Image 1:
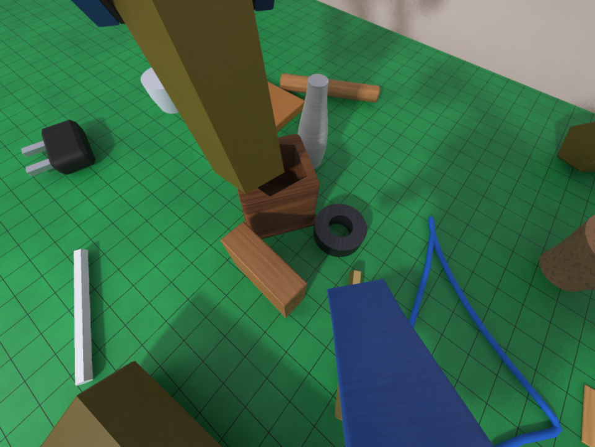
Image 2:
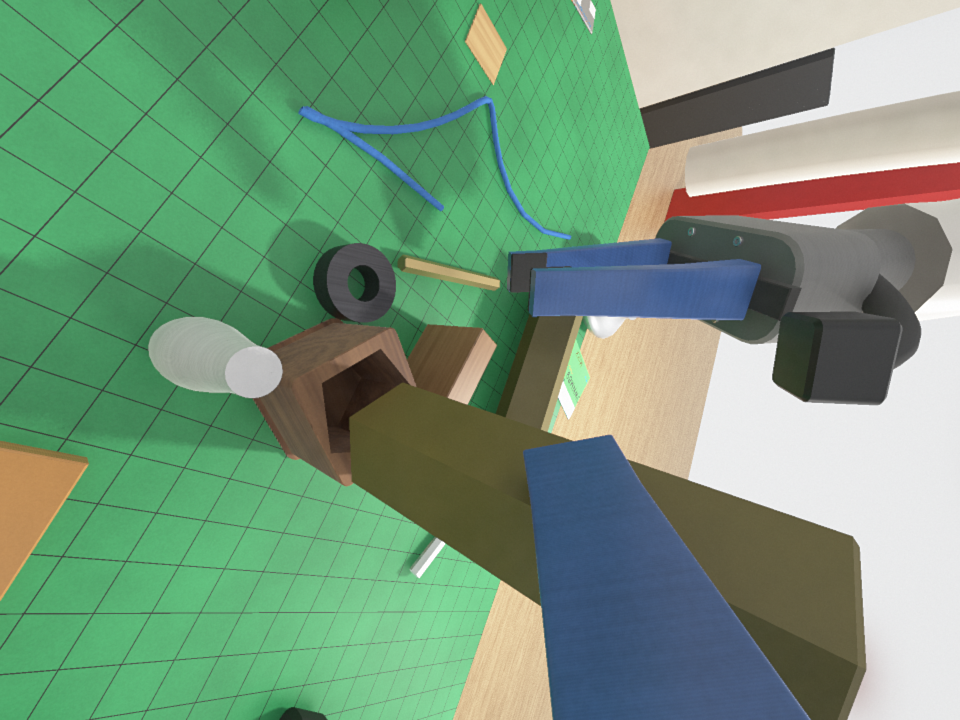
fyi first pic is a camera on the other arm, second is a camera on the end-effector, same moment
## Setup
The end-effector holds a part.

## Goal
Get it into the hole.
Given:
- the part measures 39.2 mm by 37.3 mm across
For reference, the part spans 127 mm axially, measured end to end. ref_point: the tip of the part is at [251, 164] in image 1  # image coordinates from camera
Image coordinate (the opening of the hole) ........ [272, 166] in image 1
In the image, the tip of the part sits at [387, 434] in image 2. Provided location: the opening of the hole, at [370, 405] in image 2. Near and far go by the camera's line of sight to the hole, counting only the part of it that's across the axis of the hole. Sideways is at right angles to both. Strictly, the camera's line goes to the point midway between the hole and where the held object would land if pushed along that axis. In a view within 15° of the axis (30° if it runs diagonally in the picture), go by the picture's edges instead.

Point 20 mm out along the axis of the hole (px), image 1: [270, 140]
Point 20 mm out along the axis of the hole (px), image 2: [403, 416]
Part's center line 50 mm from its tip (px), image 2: [492, 485]
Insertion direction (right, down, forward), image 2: [-0.75, -0.11, 0.65]
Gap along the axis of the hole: 4.5 mm
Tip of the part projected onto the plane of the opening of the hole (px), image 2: [380, 431]
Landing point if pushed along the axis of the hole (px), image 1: [252, 169]
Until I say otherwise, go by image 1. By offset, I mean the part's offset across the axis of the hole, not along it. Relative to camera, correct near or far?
Far
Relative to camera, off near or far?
Near
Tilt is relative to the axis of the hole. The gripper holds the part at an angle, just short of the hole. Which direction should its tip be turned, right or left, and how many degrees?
Left, 6 degrees
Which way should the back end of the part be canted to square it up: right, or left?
It should be canted right.
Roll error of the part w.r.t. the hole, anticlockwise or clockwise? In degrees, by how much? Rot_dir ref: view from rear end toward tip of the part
Clockwise, 2 deg
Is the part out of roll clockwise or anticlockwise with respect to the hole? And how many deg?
Clockwise, 2 deg
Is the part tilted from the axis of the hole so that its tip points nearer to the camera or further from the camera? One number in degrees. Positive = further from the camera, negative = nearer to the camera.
1
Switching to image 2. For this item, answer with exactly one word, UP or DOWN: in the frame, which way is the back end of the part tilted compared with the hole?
DOWN
